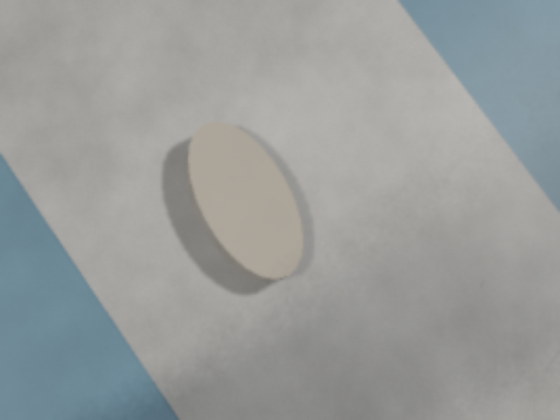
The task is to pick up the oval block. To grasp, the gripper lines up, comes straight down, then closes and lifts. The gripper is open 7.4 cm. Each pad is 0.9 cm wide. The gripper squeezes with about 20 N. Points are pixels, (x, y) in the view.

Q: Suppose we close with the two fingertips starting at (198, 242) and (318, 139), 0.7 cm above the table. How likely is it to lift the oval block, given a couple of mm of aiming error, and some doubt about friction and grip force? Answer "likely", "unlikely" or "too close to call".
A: likely
